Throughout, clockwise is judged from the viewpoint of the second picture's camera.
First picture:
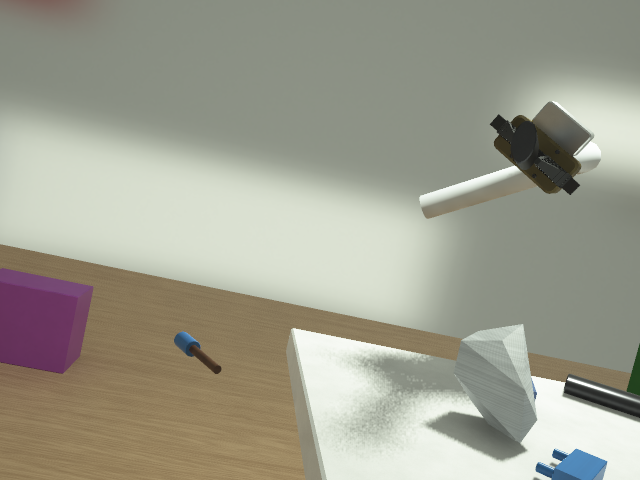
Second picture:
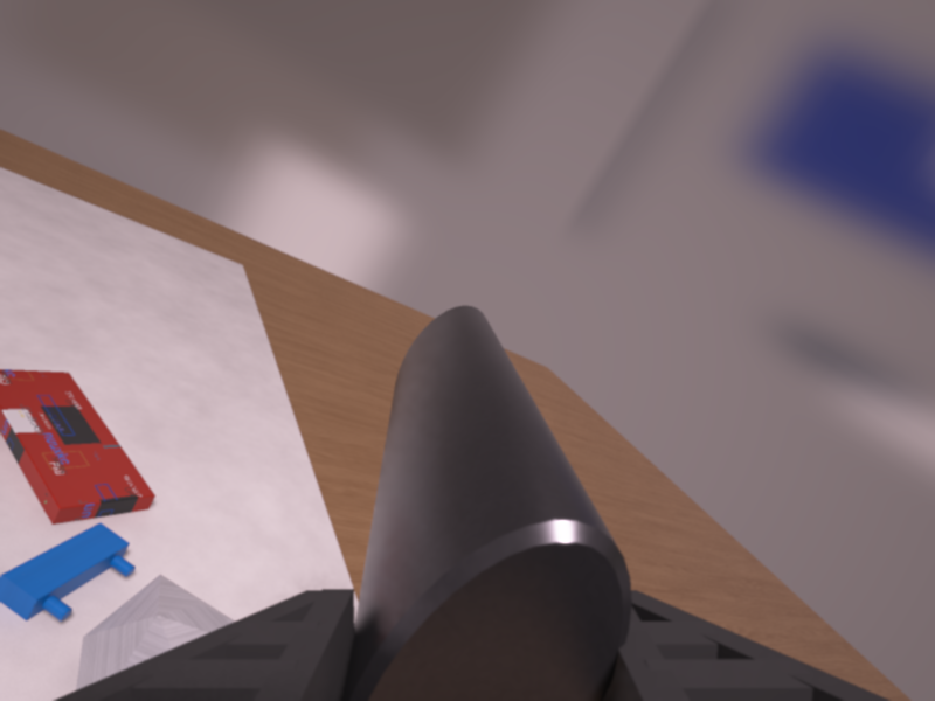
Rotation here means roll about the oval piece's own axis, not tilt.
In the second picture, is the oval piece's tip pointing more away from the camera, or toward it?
away
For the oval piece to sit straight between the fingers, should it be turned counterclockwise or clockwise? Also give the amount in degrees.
counterclockwise, 31°
